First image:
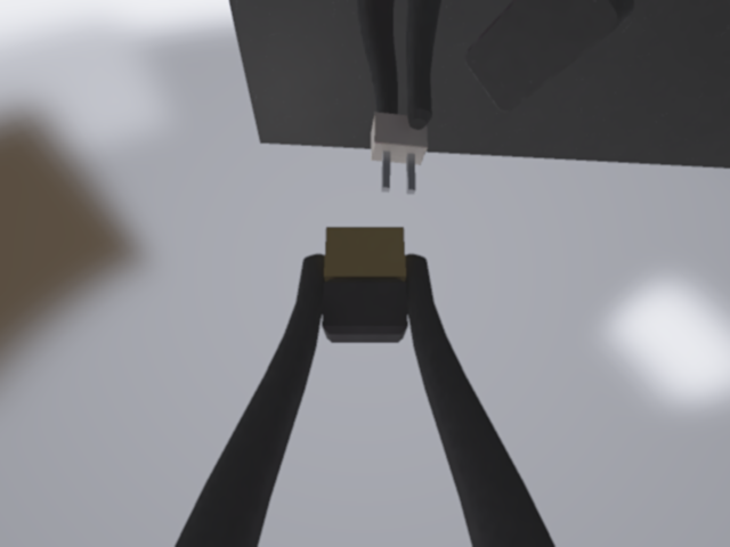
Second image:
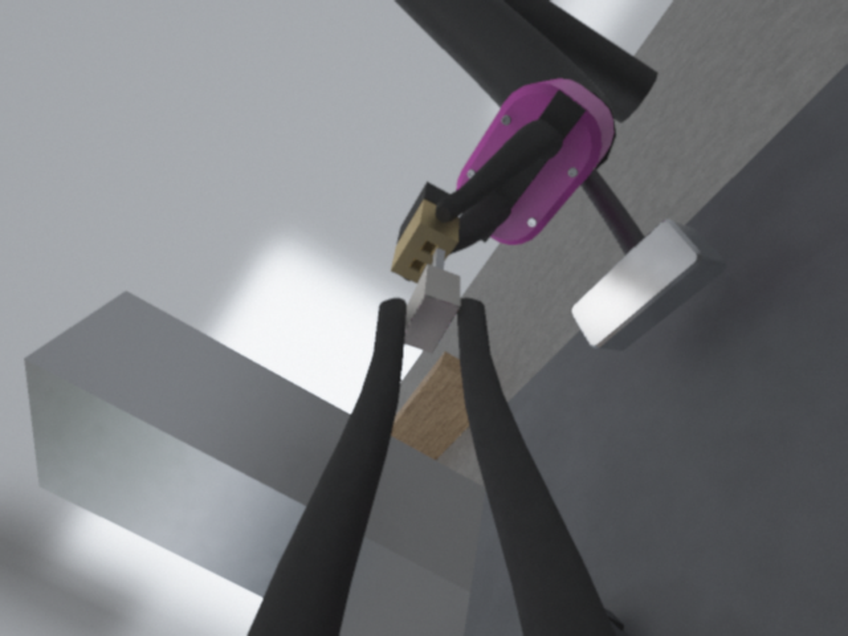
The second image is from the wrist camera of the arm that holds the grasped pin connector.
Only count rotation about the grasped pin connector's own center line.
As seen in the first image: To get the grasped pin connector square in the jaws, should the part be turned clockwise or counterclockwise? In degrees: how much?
23° clockwise
